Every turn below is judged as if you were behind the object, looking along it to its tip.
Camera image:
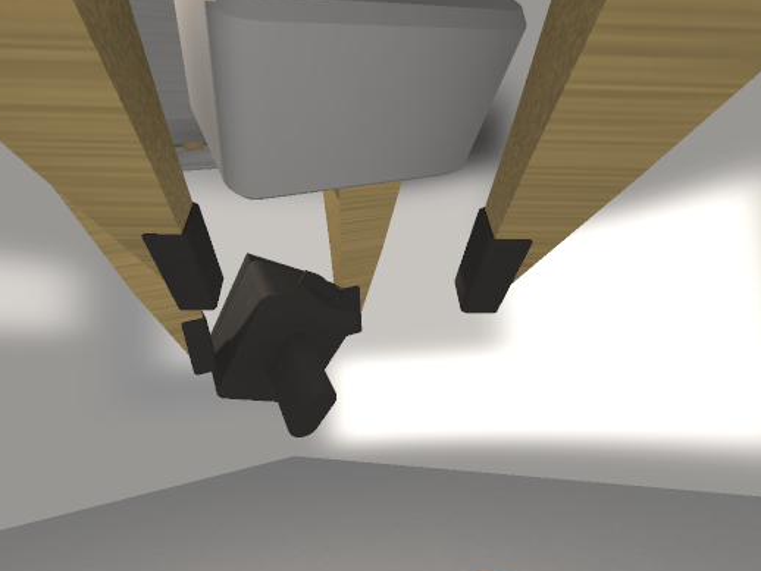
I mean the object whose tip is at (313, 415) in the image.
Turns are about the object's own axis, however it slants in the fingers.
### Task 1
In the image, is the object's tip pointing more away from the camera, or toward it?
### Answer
toward
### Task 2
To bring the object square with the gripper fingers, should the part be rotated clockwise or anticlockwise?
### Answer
clockwise
